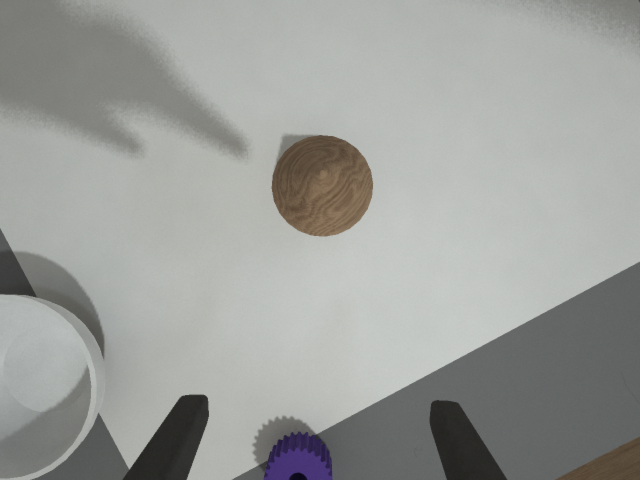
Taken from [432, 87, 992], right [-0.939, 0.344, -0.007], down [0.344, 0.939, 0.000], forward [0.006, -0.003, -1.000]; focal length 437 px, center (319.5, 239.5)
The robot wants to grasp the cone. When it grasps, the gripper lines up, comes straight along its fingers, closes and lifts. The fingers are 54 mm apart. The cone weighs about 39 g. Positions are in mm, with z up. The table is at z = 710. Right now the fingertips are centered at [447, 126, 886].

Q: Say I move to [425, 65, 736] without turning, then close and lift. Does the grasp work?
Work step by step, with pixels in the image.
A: Open fingertips: [275, 199] and [367, 201]
Their height above the table: 26 mm
Way in: clear.
The fingers overlap it by 12 mm from their tips.
They meet a corner or a slope.
That's too steep for friction to hold.
Answer: No

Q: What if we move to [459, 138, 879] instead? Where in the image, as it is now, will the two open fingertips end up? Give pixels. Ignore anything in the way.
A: [188, 456] and [395, 461]

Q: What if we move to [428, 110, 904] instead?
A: [247, 337] and [512, 343]

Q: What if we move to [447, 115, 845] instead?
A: [228, 330] and [389, 334]

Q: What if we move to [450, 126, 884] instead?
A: [200, 407] and [417, 413]

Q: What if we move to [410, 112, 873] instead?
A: [330, 294] and [528, 299]
